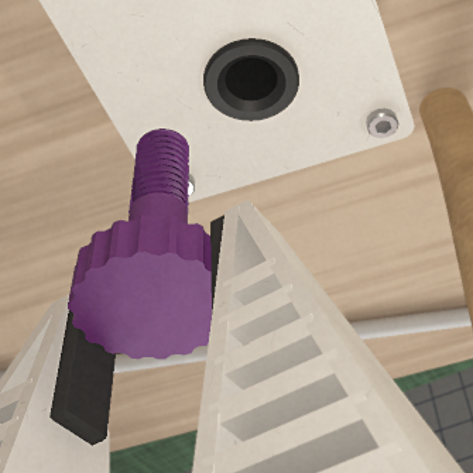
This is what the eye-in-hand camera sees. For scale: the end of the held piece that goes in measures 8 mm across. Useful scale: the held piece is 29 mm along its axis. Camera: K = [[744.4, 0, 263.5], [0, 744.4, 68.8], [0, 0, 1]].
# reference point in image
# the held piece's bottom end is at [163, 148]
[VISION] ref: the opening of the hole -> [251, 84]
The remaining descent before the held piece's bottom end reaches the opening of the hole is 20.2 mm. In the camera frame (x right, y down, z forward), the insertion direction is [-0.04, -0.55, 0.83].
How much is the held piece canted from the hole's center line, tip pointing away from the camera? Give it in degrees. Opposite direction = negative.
0
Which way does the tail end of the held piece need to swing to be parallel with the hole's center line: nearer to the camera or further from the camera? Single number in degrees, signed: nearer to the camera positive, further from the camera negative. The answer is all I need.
0
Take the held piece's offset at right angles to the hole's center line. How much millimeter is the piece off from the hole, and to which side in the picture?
13.9 mm to the left
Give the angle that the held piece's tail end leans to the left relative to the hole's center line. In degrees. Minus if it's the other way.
-2
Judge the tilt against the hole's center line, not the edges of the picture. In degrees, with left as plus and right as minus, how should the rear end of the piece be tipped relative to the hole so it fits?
+2°
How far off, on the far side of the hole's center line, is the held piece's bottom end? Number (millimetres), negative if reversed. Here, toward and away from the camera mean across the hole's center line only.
-2.1
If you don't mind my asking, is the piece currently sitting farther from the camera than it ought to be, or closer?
closer
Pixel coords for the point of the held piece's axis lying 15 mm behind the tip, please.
[158, 221]
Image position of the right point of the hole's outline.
[277, 84]
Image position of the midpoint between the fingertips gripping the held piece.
[163, 269]
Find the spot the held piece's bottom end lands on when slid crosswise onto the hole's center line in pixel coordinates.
[255, 160]
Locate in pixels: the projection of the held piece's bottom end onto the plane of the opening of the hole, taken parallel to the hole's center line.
[171, 72]
